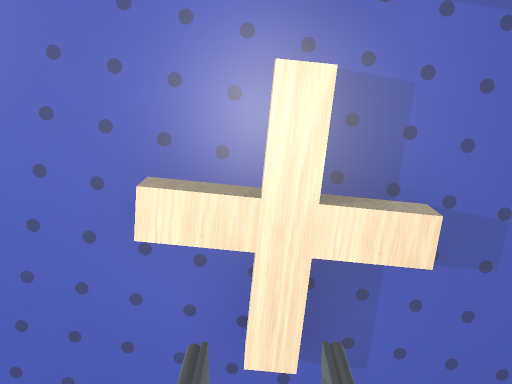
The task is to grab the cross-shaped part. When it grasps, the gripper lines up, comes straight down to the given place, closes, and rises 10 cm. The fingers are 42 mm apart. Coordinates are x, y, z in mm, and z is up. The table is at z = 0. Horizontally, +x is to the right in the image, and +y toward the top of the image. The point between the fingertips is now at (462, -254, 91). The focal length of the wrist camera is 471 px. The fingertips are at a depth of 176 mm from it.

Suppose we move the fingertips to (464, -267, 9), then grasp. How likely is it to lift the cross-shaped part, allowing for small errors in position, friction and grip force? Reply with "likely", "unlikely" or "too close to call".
too close to call
